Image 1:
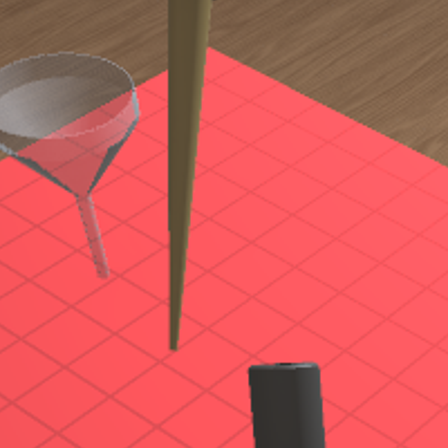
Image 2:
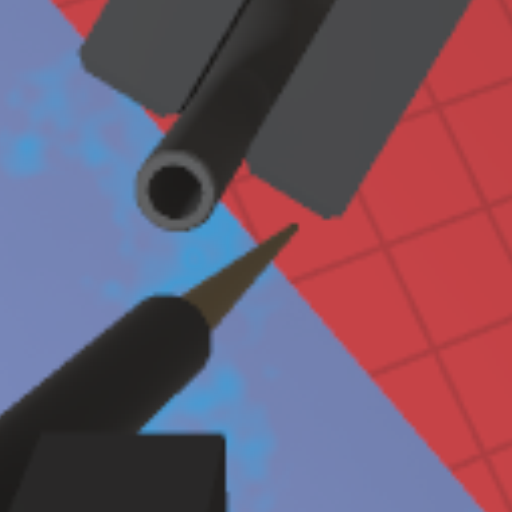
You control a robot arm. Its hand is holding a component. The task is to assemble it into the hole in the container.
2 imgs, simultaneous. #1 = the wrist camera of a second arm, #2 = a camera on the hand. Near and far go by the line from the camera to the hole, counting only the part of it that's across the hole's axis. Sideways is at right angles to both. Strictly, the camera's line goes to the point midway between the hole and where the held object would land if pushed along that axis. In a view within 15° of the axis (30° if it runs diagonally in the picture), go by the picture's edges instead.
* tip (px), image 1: (173, 350)
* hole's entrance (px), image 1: (283, 364)
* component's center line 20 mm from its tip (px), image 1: (180, 189)
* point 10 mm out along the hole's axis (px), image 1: (277, 285)
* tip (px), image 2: (294, 227)
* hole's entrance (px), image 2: (175, 192)
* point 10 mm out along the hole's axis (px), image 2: (158, 216)
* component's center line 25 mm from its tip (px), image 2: (228, 285)
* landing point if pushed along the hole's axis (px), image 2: (296, 221)
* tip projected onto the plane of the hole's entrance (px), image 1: (175, 369)
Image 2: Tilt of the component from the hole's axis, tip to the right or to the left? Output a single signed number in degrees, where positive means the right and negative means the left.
7.7
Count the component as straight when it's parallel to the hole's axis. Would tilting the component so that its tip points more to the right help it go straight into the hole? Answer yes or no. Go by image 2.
no
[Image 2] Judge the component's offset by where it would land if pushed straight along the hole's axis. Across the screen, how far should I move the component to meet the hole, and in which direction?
13.0 mm to the left
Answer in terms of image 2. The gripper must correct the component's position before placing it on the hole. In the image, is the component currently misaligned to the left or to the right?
To the right
